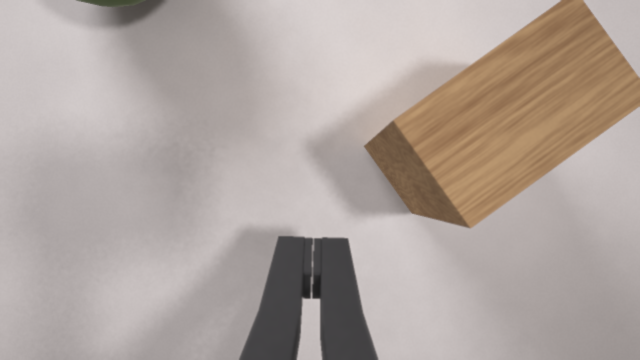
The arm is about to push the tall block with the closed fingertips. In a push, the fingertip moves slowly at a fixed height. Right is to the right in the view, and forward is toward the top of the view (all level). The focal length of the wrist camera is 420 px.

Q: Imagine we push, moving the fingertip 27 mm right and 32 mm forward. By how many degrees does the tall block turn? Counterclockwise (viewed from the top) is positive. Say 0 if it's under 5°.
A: -10
